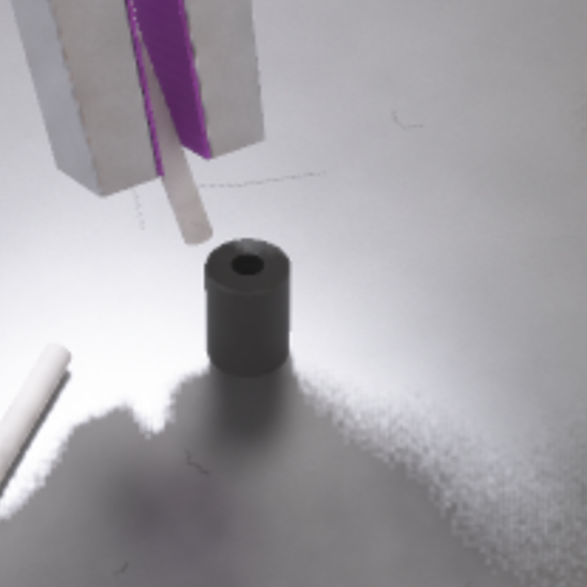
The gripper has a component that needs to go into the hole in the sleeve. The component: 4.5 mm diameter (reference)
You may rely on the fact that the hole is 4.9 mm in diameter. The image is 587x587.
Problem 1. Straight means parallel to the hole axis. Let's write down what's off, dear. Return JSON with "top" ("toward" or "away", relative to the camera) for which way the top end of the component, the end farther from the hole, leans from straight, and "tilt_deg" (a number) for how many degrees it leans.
{"top": "away", "tilt_deg": 11}
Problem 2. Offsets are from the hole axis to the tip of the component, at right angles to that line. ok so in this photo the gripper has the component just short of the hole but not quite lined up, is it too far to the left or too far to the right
too far to the left
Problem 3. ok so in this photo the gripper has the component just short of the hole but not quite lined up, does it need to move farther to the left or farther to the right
farther to the right
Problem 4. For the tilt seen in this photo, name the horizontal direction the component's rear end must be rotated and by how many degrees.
Right, 17°
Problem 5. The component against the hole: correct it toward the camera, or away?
toward the camera
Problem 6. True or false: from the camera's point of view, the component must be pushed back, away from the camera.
False
